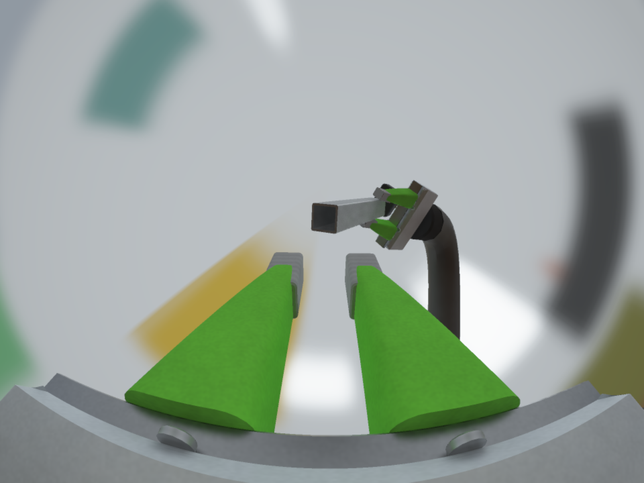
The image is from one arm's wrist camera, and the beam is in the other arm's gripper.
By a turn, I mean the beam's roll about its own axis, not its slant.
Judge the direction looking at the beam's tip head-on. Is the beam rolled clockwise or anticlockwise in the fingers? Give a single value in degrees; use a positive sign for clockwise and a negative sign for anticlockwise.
-27.4
